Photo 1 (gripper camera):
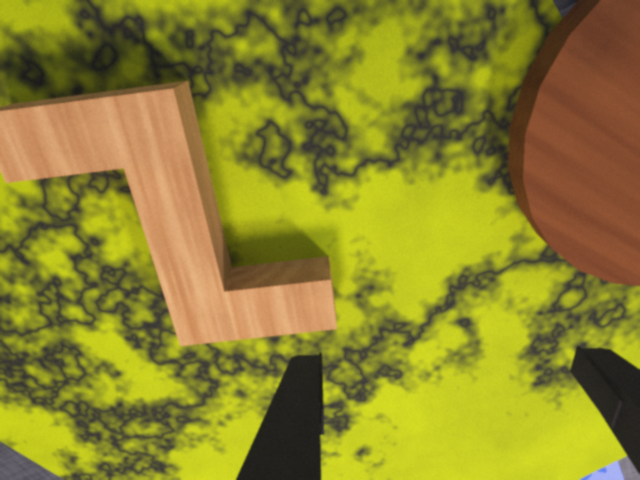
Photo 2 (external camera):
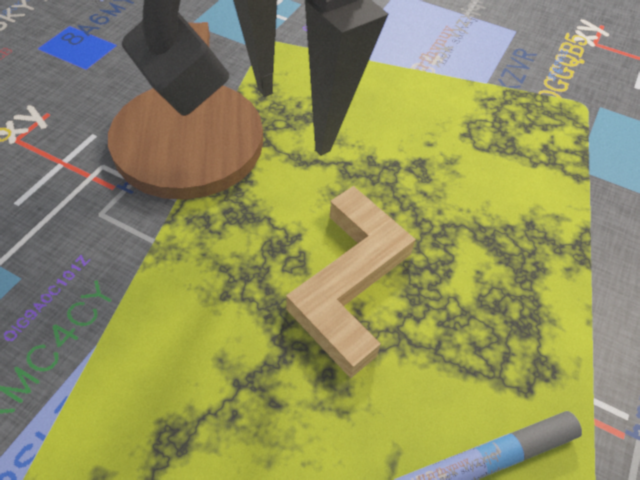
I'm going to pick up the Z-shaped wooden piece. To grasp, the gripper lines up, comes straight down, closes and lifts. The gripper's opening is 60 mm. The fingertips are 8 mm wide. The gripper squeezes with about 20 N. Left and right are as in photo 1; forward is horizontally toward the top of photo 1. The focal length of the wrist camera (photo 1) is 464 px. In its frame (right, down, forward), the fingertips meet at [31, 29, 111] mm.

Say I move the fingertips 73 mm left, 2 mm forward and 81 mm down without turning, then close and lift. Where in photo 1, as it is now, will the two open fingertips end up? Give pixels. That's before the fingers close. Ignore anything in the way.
[132, 221] and [285, 218]

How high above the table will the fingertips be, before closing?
5 mm

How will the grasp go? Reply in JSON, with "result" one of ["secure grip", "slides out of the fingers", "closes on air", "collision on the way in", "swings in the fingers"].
{"result": "secure grip"}
